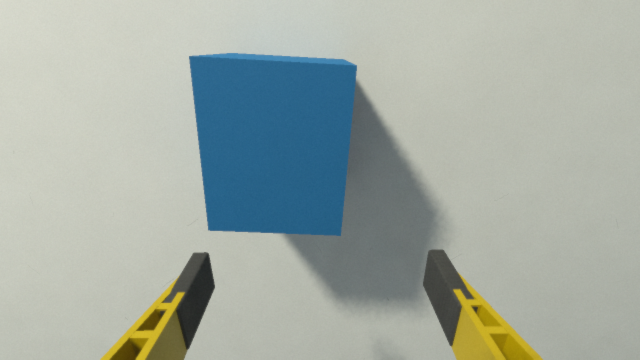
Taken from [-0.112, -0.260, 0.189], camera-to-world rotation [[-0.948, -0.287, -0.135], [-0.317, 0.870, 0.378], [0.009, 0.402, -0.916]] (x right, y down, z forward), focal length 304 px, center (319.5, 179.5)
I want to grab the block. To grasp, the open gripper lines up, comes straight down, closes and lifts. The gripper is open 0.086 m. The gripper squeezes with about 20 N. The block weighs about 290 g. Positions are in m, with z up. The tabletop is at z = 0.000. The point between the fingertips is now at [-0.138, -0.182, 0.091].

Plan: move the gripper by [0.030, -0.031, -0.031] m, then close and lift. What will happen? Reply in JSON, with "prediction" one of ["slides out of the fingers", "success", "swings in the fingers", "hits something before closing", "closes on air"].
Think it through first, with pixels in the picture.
Open fingertips: [179, 155] and [372, 153]
Their height above the table: 0.060 m
Way in: clear.
The fingers overlap it by 0.003 m from their tips.
Width at the pads: 0.064 m
Once gripped, the pads press on it head-on.
Weight: about 290 g
Center of mass: [282, 137], 0.001 m horizontally from the middle of where it's gripped
The pads can hold that.
Answer: {"prediction": "success"}

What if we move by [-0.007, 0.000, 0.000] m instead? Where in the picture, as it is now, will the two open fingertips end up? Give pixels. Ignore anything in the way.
[229, 274] and [440, 272]

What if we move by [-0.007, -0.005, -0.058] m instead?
[258, 198] and [407, 197]

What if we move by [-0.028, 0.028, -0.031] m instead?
[272, 284] and [430, 282]

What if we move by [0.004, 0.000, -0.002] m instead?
[204, 264] and [415, 262]

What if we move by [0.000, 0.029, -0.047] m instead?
[228, 253] and [376, 251]

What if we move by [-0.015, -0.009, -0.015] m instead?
[260, 240] and [452, 238]

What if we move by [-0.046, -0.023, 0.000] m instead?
[339, 254] and [555, 252]

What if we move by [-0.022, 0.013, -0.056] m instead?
[274, 231] and [417, 230]
